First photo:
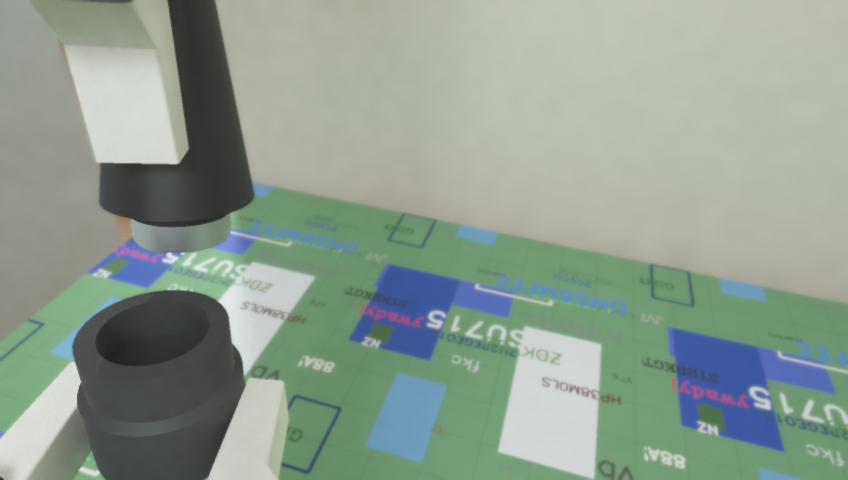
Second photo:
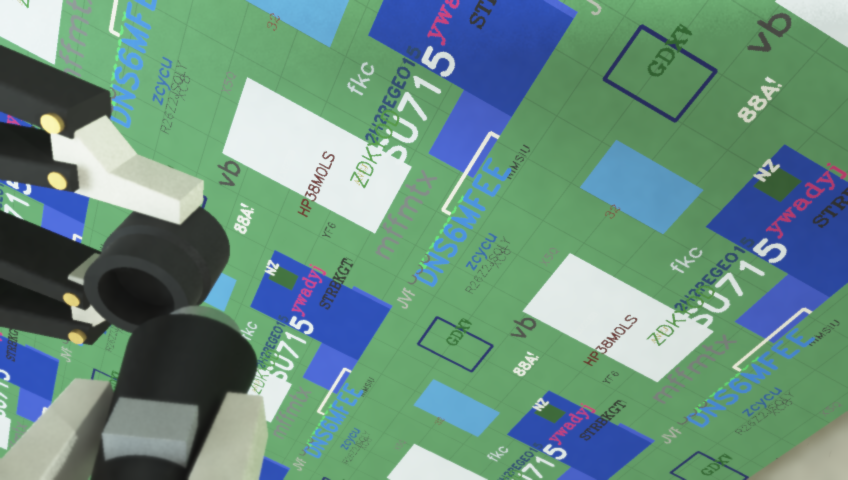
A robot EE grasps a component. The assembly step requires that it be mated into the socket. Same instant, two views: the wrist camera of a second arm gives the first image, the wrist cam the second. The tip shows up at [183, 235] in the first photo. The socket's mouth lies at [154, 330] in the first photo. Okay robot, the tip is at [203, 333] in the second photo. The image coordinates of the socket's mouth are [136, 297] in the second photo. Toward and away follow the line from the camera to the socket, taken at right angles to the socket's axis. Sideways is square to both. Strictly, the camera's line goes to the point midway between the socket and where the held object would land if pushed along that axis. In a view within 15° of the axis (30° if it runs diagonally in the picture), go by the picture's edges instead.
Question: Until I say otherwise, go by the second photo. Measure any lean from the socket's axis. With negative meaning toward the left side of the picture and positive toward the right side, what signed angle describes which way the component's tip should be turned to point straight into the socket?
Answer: +6°
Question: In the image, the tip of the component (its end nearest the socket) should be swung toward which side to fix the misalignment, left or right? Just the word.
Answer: right
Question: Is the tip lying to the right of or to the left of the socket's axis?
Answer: Right
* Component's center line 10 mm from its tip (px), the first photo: [179, 187]
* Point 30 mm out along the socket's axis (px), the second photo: [64, 391]
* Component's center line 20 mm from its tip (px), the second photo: [177, 402]
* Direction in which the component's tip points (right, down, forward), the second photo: [-0.06, -0.57, 0.82]
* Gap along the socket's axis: 8.5 mm
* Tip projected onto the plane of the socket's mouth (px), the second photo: [216, 310]
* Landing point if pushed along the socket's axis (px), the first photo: [189, 270]
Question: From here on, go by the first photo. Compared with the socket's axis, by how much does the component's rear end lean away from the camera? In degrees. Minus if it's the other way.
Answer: 6
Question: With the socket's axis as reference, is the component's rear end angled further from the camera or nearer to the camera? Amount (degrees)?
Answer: 6° further
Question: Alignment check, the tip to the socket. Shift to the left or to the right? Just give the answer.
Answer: Left
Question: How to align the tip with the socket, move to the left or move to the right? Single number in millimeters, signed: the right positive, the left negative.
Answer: -7.9
